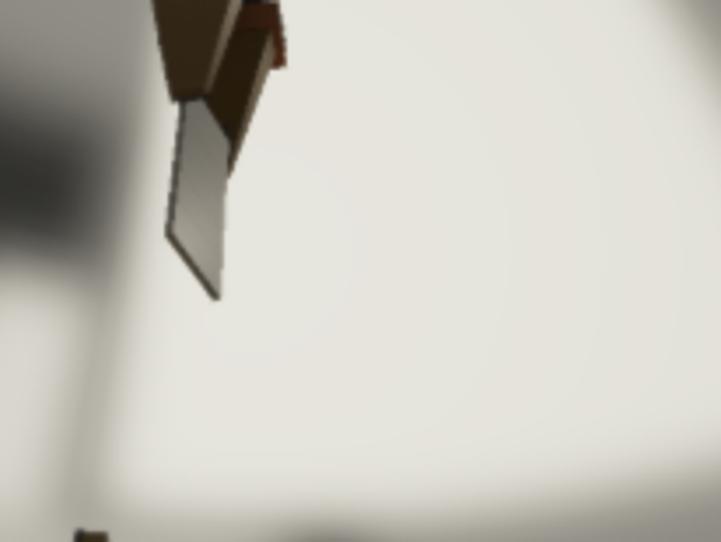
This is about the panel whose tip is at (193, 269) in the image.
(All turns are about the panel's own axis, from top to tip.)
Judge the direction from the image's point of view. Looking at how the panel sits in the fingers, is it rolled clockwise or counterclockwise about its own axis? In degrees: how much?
counterclockwise, 16°
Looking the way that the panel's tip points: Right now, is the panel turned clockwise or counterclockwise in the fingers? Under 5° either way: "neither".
clockwise
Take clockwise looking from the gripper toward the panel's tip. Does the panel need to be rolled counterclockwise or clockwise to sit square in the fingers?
counterclockwise
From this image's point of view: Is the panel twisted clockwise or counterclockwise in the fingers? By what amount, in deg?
counterclockwise, 16°
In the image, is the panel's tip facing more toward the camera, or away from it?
toward
